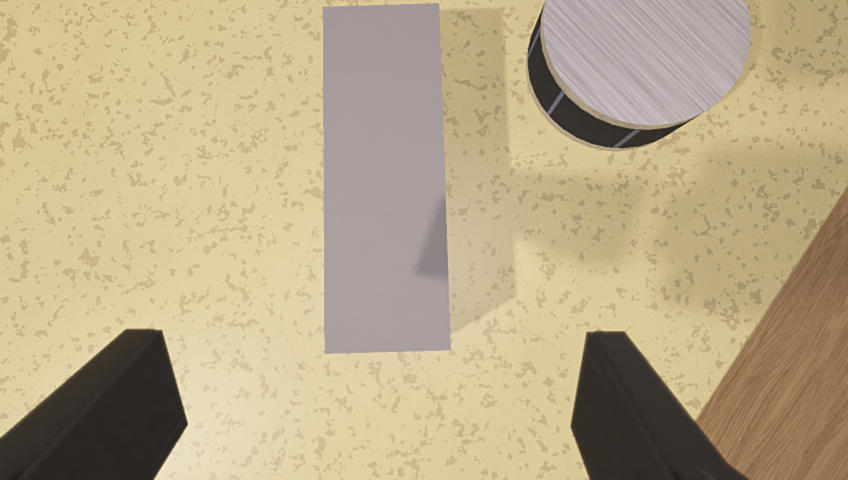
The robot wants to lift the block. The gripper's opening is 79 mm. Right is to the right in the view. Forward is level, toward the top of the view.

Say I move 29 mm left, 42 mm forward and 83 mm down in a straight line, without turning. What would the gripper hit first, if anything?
The block
